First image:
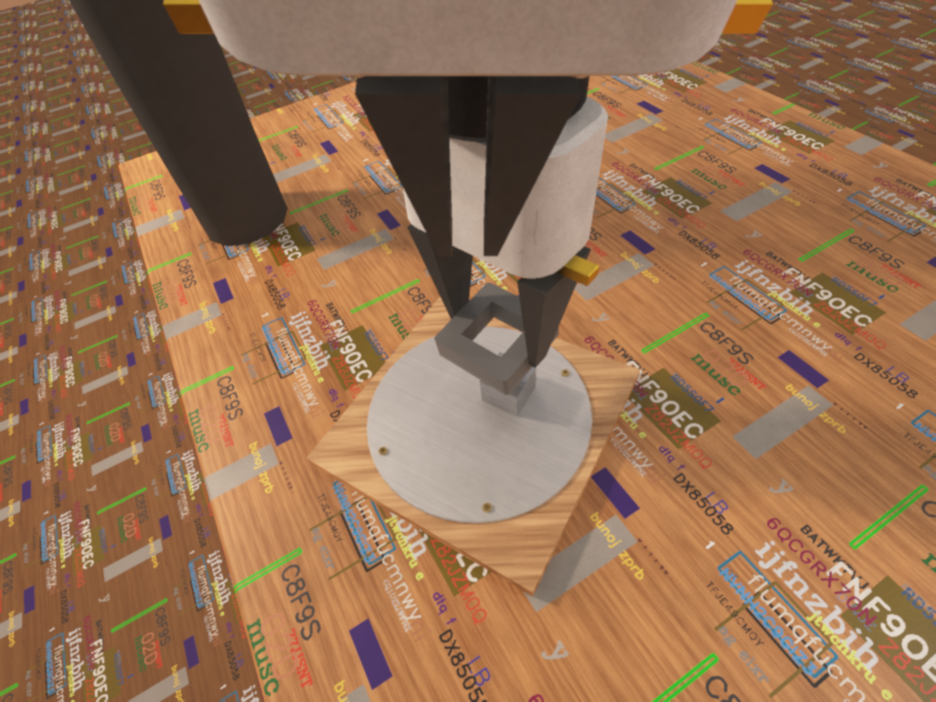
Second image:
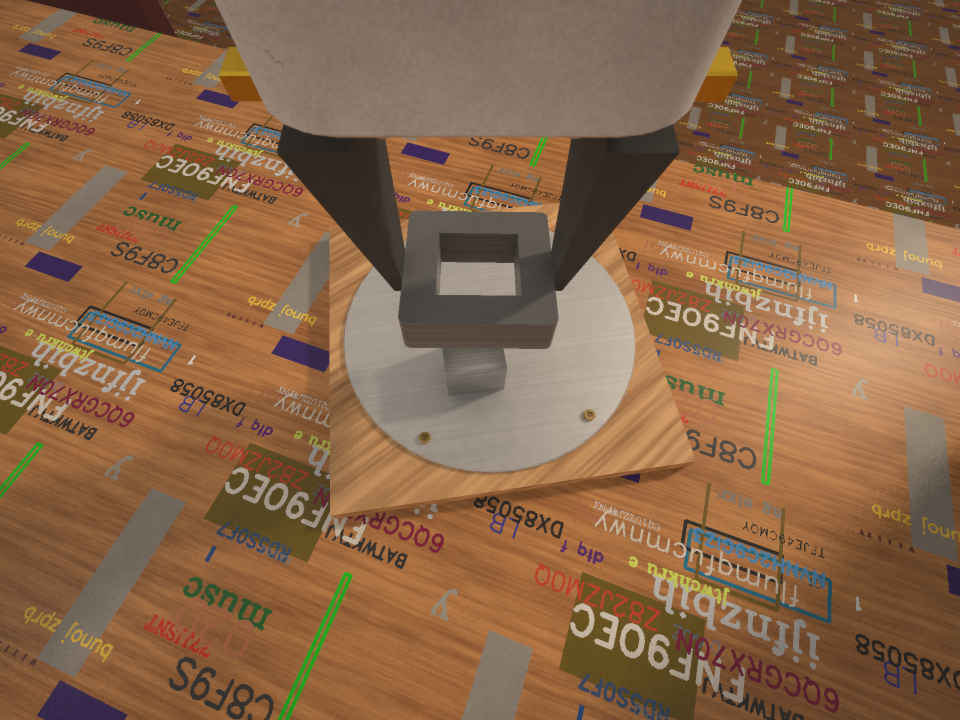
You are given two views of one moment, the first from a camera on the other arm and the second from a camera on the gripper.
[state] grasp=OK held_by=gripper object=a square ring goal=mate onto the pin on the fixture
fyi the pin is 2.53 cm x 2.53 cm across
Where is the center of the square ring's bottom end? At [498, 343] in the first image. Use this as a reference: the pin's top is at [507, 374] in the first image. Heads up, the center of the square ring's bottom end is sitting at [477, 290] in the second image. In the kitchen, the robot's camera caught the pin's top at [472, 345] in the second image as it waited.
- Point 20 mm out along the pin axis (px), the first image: [506, 354]
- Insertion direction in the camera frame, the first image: [0.09, 0.61, 0.78]
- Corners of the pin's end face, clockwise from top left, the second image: [439, 323], [497, 316], [507, 368], [445, 376]
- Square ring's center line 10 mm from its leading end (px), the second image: [478, 271]
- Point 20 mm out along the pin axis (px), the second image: [472, 319]
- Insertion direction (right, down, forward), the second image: [-0.01, 0.43, 0.90]
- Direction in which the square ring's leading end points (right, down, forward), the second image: [-0.02, 0.49, 0.87]
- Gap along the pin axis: 32 mm
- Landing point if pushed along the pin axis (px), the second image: [477, 336]
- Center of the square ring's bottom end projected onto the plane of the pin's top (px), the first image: [501, 377]

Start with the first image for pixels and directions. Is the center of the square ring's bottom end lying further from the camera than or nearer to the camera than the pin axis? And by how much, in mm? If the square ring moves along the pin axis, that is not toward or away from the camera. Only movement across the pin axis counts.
Nearer, 2 mm

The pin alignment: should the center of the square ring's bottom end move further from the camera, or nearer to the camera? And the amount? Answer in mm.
Further, 2 mm

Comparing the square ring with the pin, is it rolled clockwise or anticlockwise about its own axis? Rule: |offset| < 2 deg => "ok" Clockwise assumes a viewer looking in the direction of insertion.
Clockwise

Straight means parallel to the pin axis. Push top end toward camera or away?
away

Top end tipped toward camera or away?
toward

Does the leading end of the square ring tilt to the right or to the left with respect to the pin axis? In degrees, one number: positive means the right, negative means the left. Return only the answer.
+3

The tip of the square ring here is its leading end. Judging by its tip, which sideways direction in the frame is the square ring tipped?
Right

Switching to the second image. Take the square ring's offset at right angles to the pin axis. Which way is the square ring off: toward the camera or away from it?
Away from the camera, 4 mm.

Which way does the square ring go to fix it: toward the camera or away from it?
Toward the camera, 4 mm.
